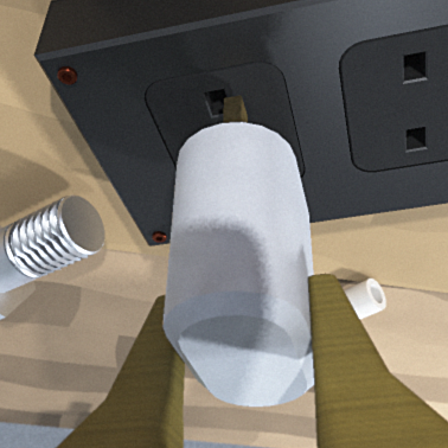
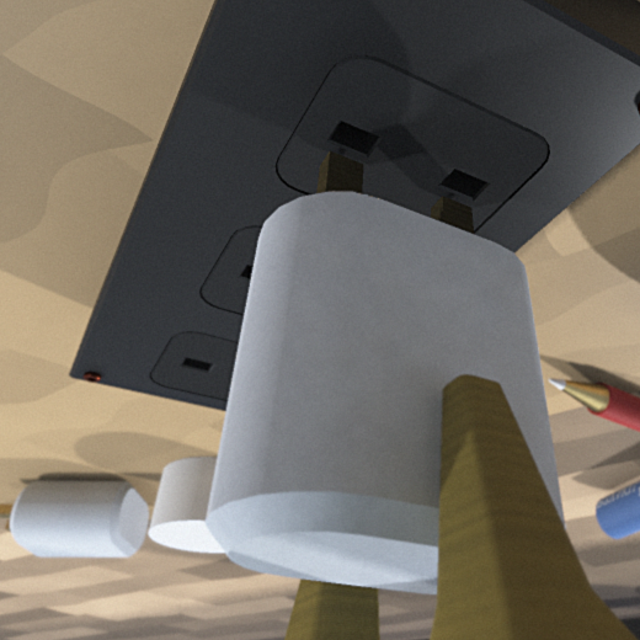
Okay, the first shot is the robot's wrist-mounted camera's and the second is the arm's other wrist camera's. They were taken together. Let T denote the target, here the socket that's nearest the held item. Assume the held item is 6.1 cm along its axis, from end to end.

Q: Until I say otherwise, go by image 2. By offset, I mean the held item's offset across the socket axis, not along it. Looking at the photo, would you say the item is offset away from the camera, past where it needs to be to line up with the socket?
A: Yes
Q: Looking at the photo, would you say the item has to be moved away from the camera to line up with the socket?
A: No
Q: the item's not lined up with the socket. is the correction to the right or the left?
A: to the right
